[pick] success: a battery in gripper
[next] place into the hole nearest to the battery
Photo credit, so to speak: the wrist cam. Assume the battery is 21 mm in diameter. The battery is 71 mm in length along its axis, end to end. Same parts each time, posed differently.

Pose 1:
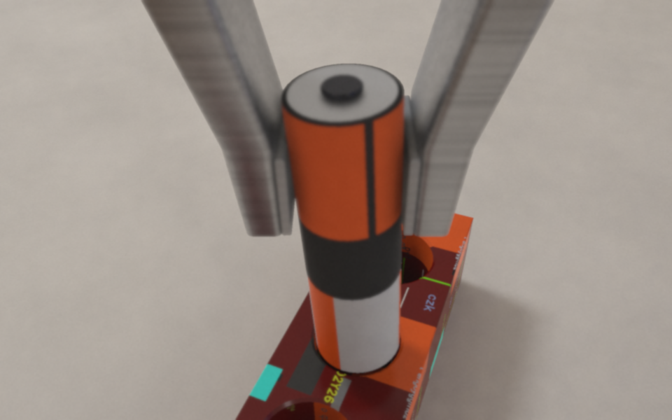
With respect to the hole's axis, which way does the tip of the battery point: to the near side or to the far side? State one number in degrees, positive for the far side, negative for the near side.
0
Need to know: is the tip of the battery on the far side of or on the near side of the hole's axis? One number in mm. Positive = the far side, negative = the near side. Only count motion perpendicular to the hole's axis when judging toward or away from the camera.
-7
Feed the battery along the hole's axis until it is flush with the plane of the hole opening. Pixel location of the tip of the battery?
(357, 356)

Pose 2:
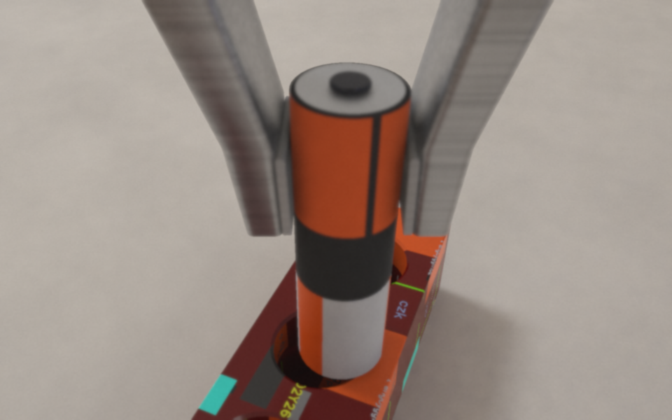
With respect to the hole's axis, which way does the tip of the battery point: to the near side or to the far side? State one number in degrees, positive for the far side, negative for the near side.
-1
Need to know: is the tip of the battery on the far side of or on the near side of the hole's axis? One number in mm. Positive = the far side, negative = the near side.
0
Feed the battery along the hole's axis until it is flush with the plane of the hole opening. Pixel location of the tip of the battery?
(340, 345)

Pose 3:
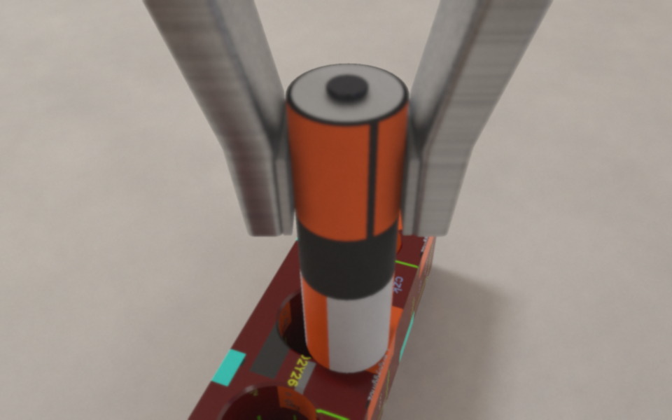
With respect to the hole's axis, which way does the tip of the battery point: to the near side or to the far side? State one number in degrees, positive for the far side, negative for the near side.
0
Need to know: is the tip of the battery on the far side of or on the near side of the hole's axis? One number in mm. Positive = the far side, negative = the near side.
-8
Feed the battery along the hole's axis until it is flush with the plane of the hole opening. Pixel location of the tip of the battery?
(347, 343)

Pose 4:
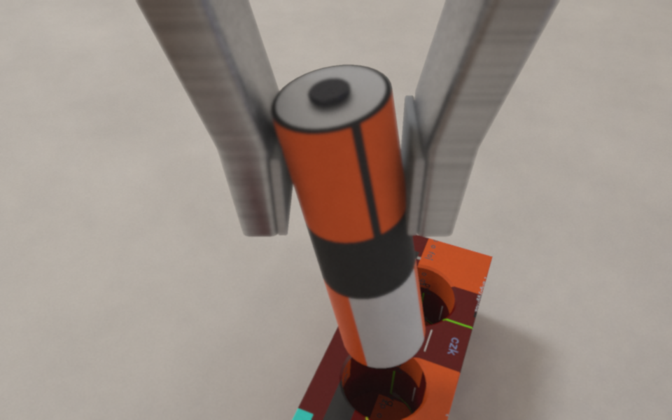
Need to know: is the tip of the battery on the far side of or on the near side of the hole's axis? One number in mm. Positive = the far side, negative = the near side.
0
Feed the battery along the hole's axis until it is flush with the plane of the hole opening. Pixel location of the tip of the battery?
(377, 378)

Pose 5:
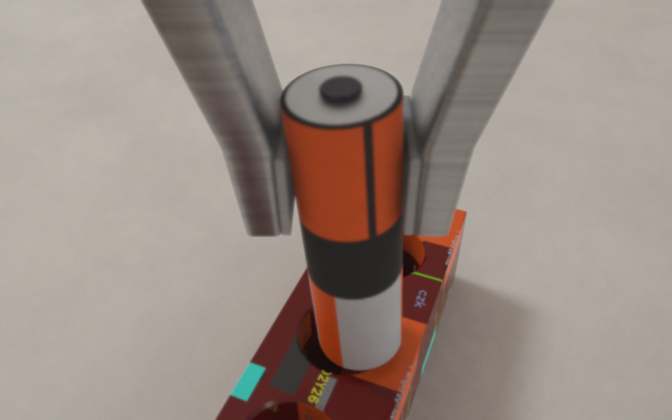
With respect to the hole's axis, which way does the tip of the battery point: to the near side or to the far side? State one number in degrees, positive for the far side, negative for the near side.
1
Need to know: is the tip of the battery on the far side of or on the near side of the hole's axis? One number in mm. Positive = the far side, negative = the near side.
-3
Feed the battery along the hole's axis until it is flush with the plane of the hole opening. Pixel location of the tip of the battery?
(360, 341)

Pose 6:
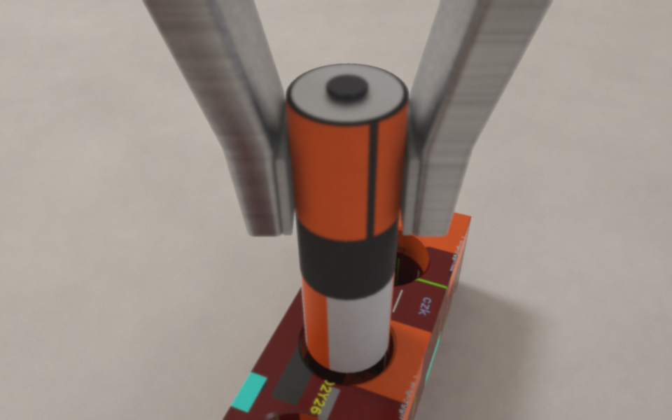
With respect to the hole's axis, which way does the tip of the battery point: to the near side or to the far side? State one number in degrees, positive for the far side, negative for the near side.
0
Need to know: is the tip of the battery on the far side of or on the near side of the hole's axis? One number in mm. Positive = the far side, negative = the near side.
0
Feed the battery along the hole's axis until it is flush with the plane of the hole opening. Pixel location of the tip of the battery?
(347, 341)

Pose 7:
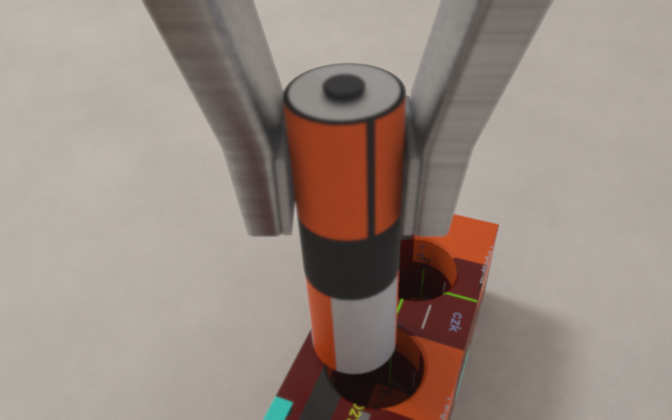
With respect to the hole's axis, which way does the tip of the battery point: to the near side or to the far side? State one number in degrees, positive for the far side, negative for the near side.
-1
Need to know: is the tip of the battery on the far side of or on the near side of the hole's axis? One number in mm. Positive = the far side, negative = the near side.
7
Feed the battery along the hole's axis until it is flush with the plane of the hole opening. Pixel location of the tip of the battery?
(354, 338)

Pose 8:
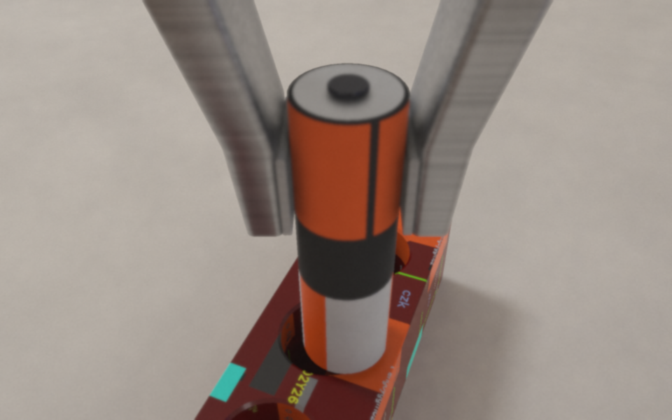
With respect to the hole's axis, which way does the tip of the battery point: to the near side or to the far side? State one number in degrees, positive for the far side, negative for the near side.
0
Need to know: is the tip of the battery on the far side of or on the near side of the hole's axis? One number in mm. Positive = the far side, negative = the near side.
-3
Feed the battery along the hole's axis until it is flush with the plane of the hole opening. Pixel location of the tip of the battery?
(345, 342)
